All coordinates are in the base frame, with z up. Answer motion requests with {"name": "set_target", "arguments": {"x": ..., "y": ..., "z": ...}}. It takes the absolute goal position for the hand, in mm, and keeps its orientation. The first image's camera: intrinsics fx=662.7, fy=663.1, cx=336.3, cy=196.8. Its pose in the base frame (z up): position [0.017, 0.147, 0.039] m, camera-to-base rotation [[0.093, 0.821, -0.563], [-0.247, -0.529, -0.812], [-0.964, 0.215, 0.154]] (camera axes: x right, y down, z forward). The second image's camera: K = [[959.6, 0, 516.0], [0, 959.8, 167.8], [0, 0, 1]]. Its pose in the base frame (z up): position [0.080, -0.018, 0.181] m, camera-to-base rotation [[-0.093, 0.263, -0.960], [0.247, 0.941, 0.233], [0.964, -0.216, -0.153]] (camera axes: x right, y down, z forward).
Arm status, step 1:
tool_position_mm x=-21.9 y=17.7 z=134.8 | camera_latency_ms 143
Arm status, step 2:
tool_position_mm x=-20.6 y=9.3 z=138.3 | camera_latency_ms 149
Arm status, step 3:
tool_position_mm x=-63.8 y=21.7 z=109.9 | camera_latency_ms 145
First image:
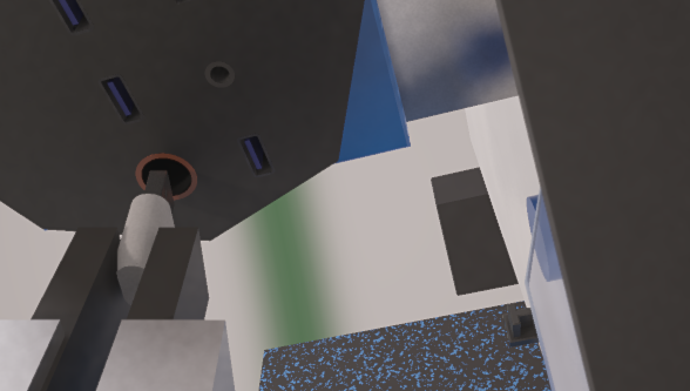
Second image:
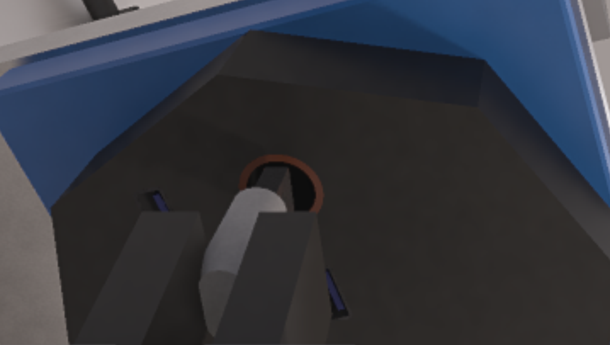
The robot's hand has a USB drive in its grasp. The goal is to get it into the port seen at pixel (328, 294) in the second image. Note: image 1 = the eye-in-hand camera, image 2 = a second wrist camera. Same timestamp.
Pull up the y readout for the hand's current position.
21.7 mm
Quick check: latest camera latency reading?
145 ms
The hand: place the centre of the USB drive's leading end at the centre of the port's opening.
{"name": "set_target", "arguments": {"x": -73.4, "y": 46.2, "z": 108.9}}
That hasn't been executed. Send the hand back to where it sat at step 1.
{"name": "set_target", "arguments": {"x": -21.9, "y": 17.7, "z": 134.8}}
